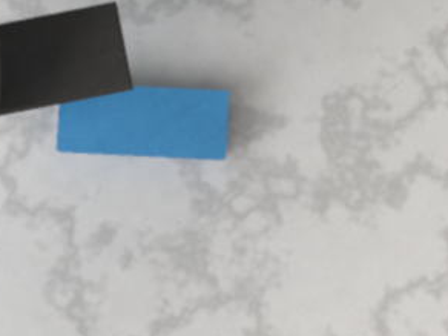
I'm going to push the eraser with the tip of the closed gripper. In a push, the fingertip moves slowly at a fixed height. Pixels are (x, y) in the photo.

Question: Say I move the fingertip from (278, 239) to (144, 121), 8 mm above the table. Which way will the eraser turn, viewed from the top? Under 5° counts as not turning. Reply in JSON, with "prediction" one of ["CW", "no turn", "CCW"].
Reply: {"prediction": "CCW"}
